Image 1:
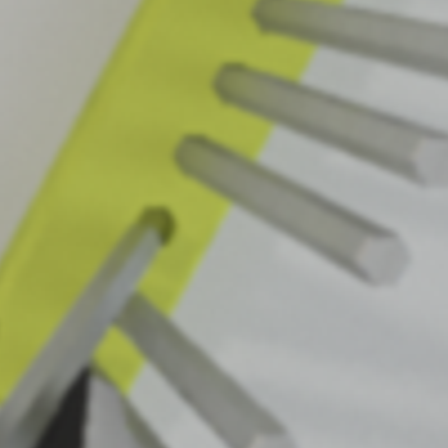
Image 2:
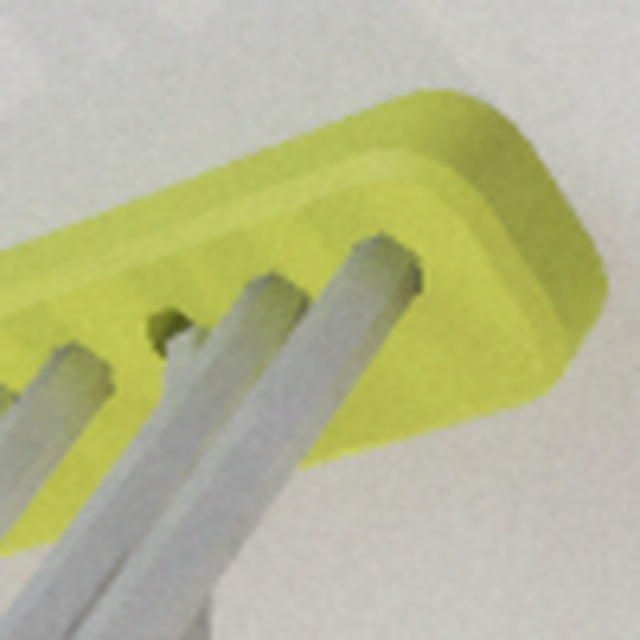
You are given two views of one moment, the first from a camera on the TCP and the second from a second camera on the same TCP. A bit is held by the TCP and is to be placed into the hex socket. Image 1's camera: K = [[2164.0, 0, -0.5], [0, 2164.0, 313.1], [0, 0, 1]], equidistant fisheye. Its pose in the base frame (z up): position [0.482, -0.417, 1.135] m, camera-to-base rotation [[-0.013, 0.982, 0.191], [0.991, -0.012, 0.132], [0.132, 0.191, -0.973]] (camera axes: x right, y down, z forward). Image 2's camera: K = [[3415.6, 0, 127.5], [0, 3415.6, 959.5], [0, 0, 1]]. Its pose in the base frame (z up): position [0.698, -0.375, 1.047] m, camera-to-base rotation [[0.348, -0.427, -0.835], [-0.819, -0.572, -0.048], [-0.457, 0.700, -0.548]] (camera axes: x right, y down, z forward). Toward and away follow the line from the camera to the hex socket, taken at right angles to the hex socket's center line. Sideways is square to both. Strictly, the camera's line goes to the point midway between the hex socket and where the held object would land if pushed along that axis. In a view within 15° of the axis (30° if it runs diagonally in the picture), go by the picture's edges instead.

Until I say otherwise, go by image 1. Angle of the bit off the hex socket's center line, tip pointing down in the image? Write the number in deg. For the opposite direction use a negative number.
-6.2
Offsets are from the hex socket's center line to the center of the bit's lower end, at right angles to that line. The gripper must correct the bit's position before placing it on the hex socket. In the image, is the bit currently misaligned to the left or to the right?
To the left
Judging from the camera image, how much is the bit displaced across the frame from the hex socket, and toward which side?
1.9 mm toward the left
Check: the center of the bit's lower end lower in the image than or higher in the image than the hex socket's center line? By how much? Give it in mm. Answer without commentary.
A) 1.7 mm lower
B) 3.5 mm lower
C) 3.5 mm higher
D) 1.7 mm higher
A
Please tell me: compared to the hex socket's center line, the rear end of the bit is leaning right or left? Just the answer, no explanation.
Left
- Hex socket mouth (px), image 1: (155, 226)
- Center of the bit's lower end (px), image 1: (141, 242)
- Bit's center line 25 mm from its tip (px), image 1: (100, 303)
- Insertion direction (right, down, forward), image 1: [-0.13, -0.19, 0.97]
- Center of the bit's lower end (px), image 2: (203, 348)
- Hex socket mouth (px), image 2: (178, 339)
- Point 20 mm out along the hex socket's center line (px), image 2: (41, 522)
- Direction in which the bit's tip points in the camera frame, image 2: [0.09, -0.81, 0.58]
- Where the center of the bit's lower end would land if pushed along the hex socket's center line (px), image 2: (209, 340)
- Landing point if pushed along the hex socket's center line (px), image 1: (140, 241)
